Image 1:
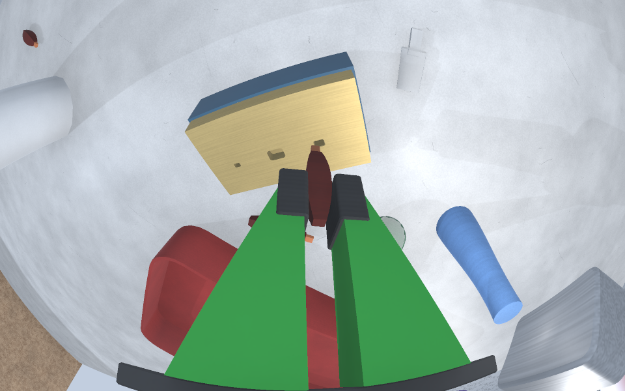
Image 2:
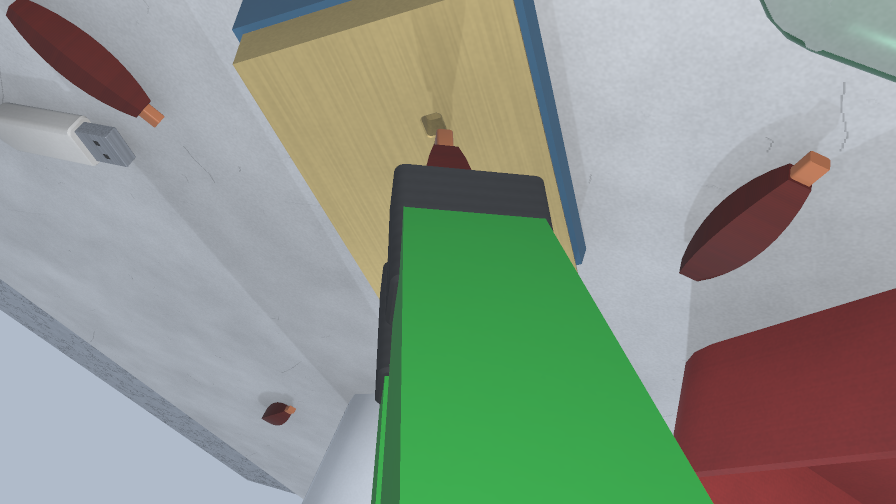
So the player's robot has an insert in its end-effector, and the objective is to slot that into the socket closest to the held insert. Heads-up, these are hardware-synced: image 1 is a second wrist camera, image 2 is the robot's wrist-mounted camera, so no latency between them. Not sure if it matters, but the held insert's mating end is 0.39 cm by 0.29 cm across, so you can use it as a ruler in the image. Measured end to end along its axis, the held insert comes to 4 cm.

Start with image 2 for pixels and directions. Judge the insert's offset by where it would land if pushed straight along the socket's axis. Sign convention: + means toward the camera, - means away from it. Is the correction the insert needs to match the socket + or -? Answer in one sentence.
The correction is +.

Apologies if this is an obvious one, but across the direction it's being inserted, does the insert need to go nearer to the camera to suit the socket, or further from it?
nearer

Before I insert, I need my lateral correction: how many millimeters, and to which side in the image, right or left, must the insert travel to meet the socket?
1.6 mm, left

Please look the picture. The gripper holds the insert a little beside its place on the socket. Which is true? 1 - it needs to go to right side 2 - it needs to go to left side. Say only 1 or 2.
2

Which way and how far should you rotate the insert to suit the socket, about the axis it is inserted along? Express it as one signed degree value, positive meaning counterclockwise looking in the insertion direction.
+25°

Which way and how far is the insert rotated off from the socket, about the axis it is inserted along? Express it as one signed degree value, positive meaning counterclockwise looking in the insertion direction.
-25°

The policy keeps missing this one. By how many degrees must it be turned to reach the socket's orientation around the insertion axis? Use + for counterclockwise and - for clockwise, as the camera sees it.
25°
